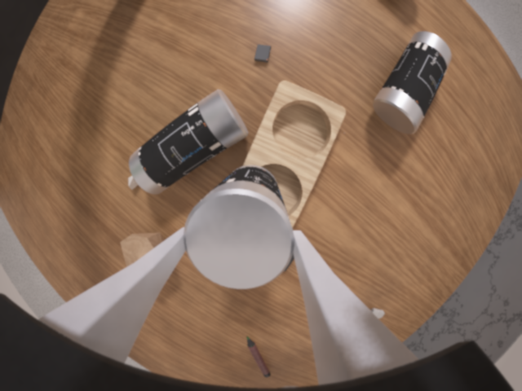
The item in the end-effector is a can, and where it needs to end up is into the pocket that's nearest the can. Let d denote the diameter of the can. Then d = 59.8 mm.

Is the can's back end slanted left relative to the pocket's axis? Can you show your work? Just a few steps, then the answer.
Leading end at (251, 192)
50 mm back along its center line: (248, 204)
If it were straight, that would be at (244, 203)
The difference has a component of 3.9 px right
At about 1.14 px/mm, that's 3.9 / 1.14 = 3.4 mm
Its back end leans asin(3.4 / 50) = 4° that way, so its leading end points left
Answer: no
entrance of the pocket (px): (273, 192)
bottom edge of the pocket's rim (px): (273, 220)
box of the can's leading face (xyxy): [226, 166, 276, 216]
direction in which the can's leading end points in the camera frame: [0.01, -0.23, 0.97]
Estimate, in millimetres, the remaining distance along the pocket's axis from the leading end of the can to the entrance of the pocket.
Hard to tell when looking along the axis: about 0 to 10 mm. A look from the side would settle it.
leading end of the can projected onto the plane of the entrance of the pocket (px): (251, 191)
